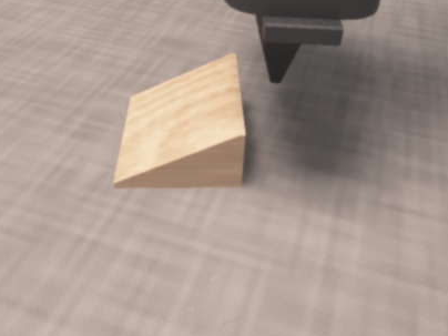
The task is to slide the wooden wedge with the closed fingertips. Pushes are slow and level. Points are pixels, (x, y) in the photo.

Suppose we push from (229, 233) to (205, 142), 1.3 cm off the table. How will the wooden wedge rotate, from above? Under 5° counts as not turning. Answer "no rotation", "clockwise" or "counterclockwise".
no rotation
